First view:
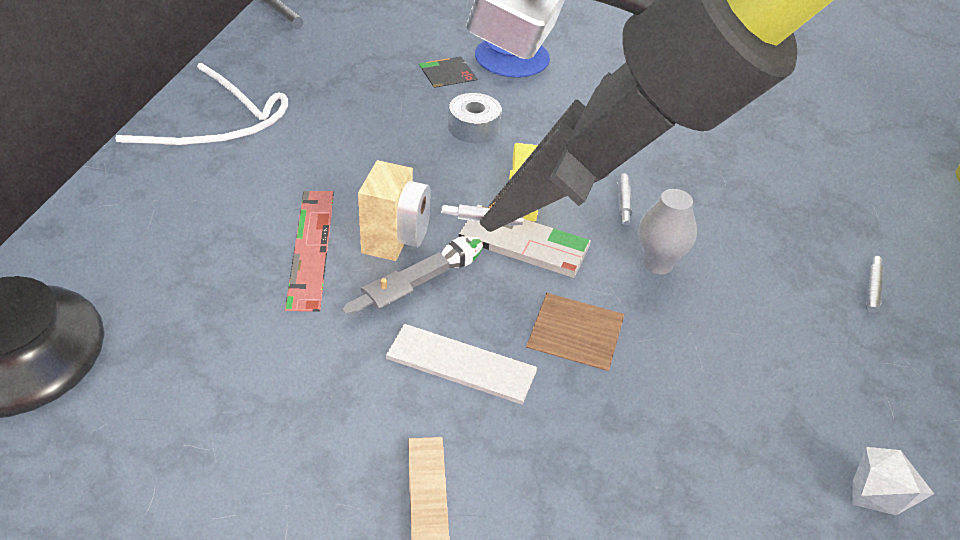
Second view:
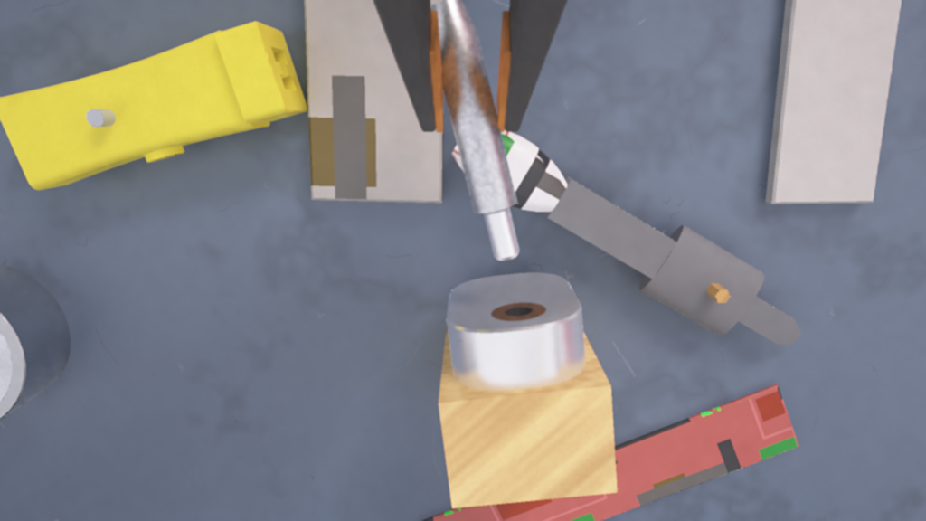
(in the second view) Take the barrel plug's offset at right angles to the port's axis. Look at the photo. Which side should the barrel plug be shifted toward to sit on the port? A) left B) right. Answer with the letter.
B
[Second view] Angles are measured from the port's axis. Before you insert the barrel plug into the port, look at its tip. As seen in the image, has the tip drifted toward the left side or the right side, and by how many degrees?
The right side, 8 degrees
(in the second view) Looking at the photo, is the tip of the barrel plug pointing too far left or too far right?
It's pointing too far right.
